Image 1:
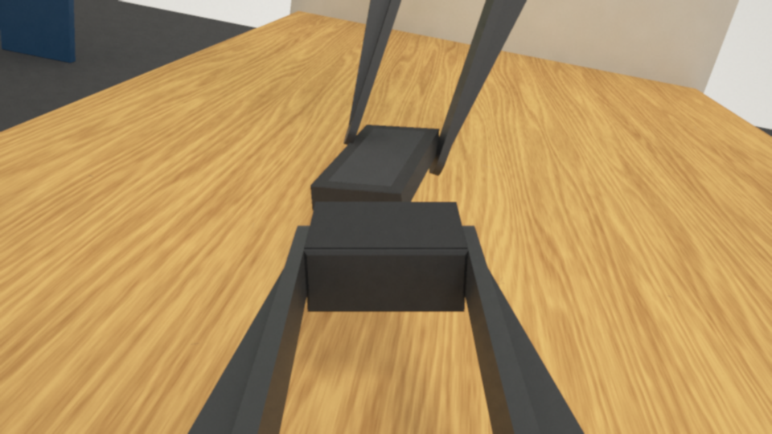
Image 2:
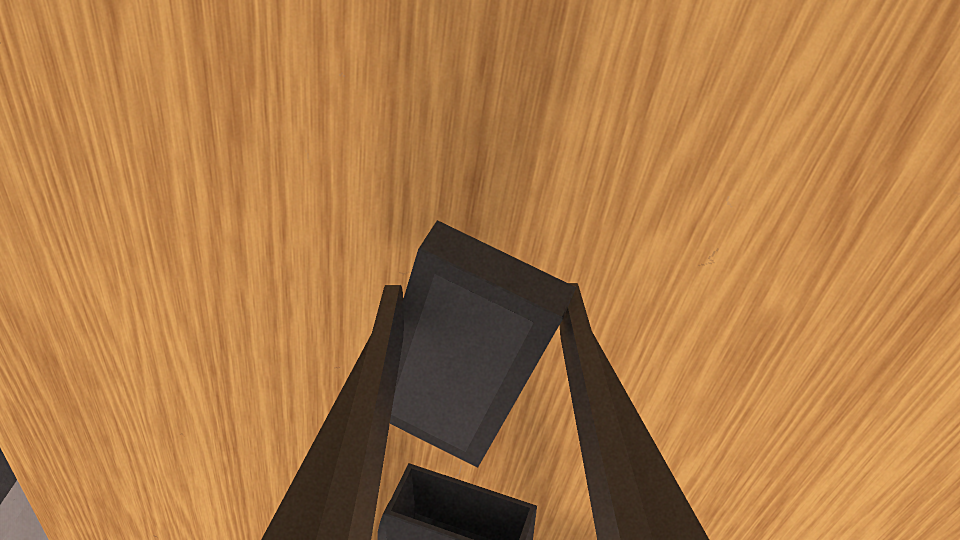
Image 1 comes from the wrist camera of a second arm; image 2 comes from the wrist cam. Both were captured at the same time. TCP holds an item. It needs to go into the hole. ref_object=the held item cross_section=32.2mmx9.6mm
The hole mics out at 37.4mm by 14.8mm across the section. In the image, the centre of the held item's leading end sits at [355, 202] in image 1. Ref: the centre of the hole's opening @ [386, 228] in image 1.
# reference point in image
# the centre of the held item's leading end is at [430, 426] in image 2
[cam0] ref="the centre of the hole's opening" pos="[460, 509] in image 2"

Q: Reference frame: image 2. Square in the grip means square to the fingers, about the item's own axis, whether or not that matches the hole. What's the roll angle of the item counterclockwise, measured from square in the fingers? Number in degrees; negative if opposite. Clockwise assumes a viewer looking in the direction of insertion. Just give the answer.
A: -23

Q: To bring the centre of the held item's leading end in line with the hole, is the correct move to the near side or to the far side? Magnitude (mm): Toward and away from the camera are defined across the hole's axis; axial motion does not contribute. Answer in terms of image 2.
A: 8.5 mm to the near side

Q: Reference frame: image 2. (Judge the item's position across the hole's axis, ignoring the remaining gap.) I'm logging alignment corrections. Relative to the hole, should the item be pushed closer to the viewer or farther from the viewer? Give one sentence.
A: It should be pushed closer to the viewer.

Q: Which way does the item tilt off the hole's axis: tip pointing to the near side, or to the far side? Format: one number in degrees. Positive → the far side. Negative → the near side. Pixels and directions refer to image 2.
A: 7

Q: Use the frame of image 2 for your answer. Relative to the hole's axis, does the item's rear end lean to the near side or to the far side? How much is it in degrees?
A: 7° to the near side

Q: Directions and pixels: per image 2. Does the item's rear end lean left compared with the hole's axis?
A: no

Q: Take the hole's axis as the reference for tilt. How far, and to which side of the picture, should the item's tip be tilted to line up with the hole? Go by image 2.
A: 13° to the right

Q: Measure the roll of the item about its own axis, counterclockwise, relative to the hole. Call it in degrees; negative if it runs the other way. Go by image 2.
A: -1

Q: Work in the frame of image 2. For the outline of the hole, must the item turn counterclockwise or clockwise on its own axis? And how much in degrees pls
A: 1° counterclockwise
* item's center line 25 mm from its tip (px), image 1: [375, 174]
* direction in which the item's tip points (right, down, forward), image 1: [-0.25, 0.43, -0.87]
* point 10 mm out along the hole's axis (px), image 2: [460, 491]
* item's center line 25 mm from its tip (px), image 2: [450, 379]
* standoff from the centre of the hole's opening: 29.7 mm
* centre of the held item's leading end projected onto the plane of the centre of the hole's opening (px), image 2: [433, 484]
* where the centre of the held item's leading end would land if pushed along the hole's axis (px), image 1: [351, 243]

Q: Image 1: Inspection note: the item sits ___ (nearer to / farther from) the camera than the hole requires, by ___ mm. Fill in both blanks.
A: Farther from, 5.4 mm
